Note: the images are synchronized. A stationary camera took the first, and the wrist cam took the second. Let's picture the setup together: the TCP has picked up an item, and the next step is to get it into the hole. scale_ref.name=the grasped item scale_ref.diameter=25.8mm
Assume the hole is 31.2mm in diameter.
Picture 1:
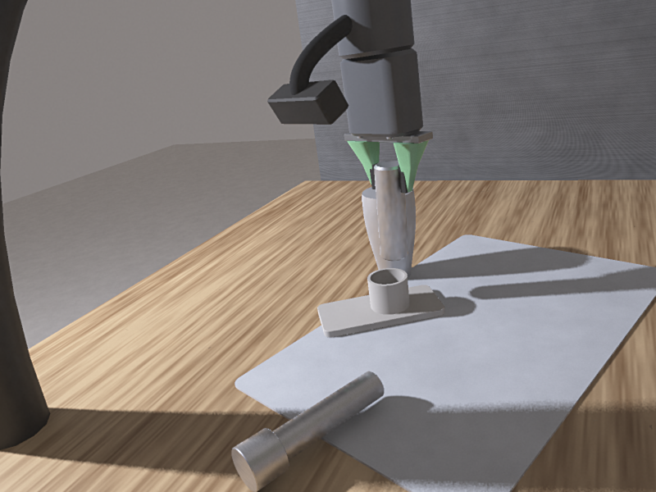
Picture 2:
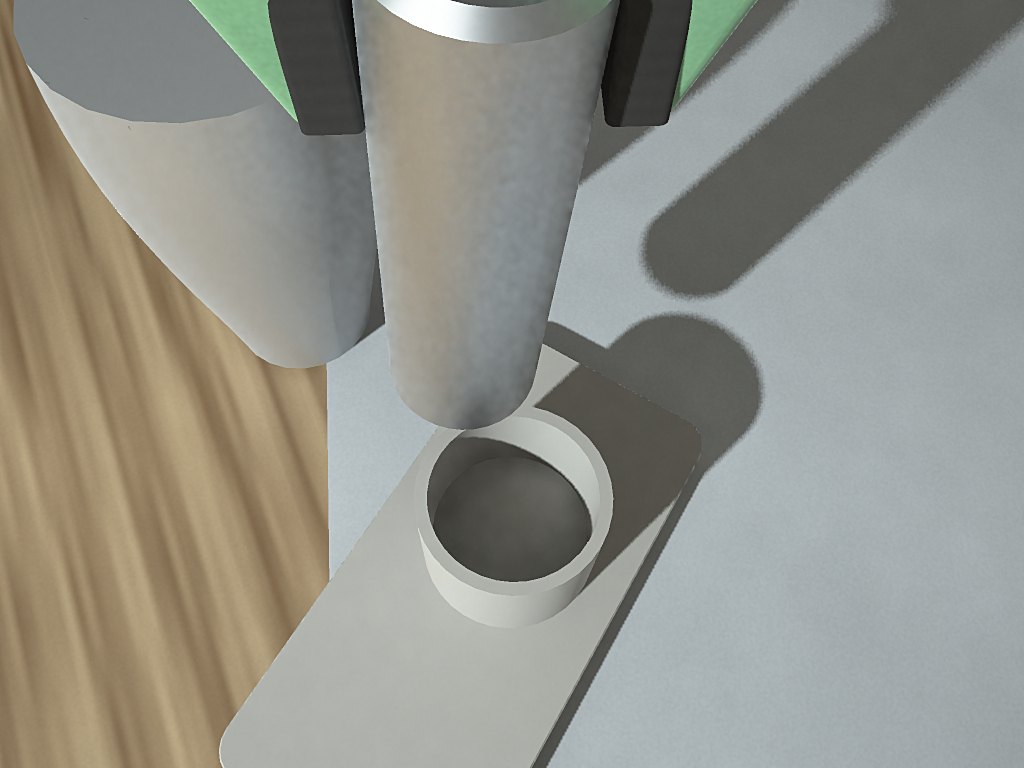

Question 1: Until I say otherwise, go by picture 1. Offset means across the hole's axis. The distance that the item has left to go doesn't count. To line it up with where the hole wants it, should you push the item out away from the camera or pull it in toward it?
Pull in
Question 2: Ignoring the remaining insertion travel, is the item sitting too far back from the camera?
Yes.
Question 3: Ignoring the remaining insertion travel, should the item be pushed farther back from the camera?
No.
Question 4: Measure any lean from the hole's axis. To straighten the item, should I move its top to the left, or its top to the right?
Top to the left
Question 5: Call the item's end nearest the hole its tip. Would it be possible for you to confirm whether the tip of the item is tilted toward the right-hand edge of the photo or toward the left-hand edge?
It is tilted toward the left-hand edge.
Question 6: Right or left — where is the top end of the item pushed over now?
It is pushed over to the right.
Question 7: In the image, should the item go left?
Yes
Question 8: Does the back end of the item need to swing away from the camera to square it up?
Yes
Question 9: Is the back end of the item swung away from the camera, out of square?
No
